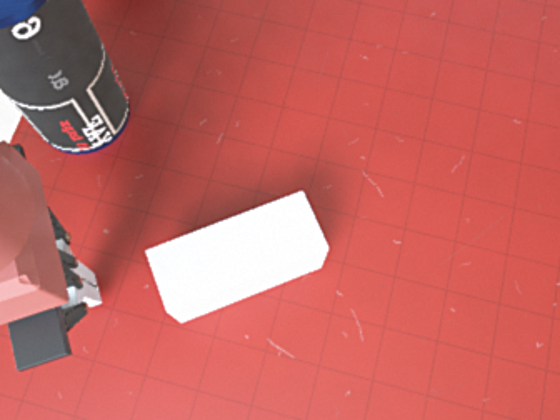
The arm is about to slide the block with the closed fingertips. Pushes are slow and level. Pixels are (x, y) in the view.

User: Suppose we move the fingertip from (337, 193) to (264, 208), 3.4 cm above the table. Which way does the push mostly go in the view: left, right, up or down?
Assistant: left

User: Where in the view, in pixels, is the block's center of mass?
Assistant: (239, 259)

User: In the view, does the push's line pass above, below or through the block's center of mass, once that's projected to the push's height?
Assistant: Above it

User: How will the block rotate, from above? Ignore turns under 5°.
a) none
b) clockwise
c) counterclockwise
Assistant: c
